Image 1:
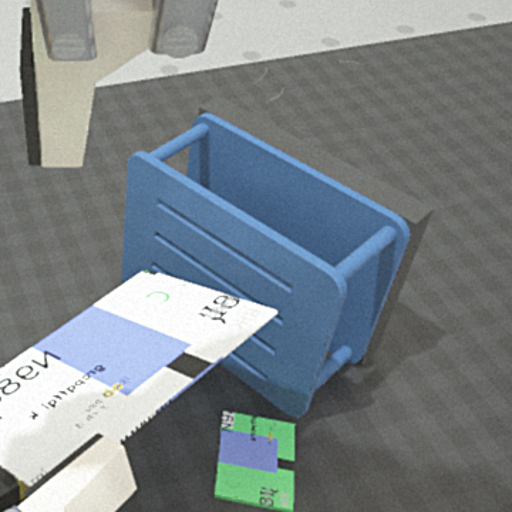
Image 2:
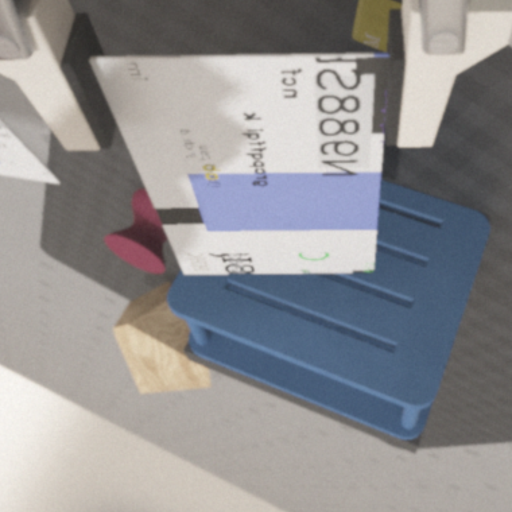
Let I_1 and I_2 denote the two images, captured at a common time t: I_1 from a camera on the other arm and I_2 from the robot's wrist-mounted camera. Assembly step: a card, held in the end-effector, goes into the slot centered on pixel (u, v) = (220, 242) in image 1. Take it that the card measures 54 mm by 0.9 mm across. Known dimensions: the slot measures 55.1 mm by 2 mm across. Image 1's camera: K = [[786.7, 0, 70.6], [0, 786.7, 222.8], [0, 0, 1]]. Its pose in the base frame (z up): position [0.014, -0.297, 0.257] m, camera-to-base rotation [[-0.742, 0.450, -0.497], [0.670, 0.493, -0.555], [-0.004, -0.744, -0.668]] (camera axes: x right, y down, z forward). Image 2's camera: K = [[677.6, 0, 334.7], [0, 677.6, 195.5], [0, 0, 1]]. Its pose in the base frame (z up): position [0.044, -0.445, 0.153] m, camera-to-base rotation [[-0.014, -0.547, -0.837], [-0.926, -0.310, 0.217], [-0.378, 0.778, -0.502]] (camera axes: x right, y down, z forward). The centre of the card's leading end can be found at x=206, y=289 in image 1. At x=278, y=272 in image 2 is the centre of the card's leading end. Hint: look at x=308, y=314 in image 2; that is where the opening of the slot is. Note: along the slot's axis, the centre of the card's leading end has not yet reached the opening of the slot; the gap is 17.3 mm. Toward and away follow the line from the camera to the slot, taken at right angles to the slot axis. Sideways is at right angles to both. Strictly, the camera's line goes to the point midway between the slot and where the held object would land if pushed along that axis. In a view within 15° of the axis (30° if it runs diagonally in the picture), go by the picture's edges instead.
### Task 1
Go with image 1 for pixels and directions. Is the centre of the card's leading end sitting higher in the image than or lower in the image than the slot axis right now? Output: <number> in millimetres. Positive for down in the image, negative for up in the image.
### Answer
9.2
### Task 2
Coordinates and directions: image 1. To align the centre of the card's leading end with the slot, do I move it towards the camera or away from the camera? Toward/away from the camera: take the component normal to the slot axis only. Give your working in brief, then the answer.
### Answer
Image 1: leading end at x=206, y=289, slot at x=220, y=242
Image 2: leading end at x=278, y=272, slot at x=308, y=314
Let g be the gap along the axis, d the offset away from image 1's camera, and s the offset downward in image 1
s ≈ 9.2 mm
In image 1 it looks 11.9 mm out along the axis: 0.79 g + 0.61 d - 0.01 s = 11.9
In image 2 it looks -6.9 mm across the axis (right is positive): 0.86 d - 0.51 s = -6.9
Solving: g = 17.2 mm, d = -2.6 mm
Answer: away
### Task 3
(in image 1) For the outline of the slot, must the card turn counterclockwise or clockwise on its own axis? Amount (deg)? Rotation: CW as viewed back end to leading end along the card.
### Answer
22° clockwise
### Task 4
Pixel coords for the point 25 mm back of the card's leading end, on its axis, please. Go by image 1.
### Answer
x=150, y=330
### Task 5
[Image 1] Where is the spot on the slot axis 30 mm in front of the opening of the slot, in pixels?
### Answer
x=156, y=287
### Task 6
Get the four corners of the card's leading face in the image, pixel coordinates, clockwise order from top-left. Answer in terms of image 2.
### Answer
x=189, y=271, x=368, y=270, x=368, y=272, x=189, y=274
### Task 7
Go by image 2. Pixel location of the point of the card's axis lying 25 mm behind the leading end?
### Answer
x=270, y=227
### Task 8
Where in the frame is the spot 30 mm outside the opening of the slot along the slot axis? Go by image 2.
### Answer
x=302, y=269
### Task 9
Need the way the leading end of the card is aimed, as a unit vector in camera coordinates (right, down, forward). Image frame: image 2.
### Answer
[0.01, 0.55, 0.84]
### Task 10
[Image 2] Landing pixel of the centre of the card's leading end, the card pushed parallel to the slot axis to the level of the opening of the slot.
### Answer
x=283, y=297
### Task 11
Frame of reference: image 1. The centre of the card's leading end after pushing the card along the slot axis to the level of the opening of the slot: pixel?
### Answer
x=241, y=262
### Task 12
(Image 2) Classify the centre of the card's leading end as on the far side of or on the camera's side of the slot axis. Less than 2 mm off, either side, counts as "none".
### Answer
far side
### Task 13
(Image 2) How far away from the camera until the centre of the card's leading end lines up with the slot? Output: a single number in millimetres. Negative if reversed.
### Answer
-6.9
